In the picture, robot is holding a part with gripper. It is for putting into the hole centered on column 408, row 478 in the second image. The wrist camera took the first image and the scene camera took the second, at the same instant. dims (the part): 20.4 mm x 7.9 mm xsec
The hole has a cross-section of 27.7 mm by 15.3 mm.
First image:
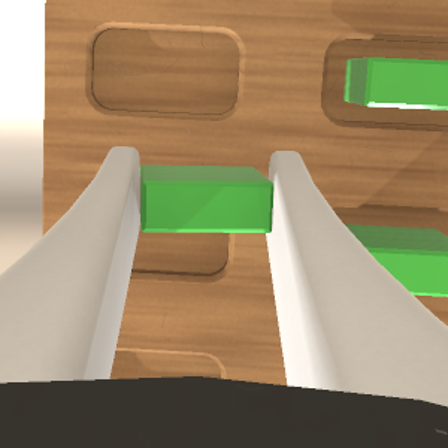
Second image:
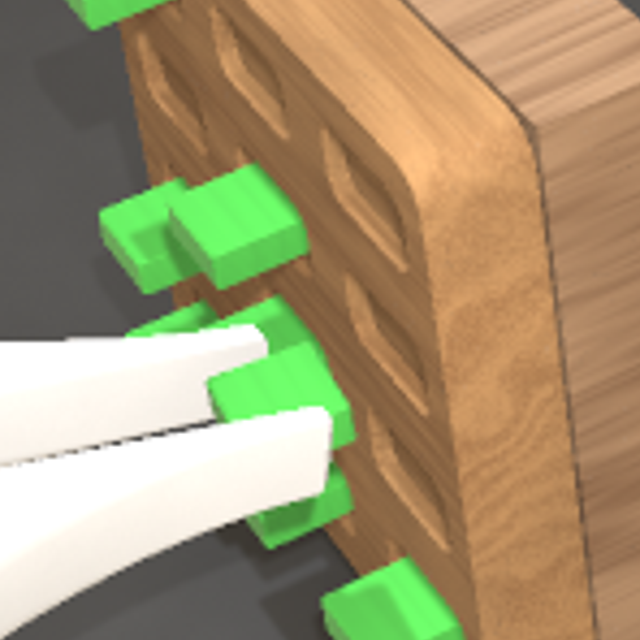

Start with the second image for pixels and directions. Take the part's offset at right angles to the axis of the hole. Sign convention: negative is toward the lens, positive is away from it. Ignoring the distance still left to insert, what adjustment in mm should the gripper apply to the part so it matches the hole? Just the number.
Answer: 8.9

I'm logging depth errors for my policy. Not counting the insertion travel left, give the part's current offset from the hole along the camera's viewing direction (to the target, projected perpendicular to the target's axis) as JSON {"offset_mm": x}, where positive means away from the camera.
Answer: {"offset_mm": -8.9}

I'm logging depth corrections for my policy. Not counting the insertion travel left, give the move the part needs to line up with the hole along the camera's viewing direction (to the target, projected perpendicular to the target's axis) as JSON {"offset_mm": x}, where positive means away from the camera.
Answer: {"offset_mm": 8.9}

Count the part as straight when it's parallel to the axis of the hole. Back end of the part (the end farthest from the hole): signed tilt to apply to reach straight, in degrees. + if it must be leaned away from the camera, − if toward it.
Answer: -5°

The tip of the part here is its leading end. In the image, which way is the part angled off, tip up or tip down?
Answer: Tip down

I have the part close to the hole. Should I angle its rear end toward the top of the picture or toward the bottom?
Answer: Bottom

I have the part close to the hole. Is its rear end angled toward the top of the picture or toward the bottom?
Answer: Top

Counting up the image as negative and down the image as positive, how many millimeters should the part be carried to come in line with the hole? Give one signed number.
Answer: +19.3 mm

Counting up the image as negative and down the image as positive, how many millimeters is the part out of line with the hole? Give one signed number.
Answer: -19.3 mm
